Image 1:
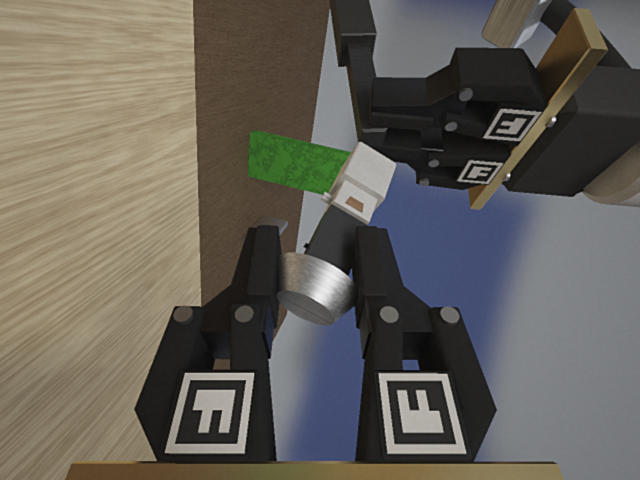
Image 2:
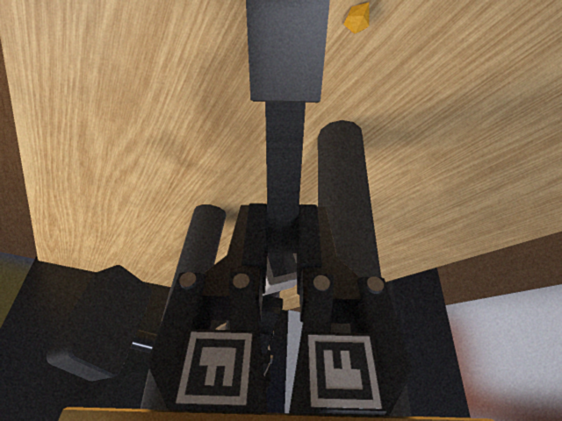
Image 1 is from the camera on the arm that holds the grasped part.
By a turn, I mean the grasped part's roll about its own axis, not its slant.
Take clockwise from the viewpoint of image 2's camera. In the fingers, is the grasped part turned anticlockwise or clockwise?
anticlockwise
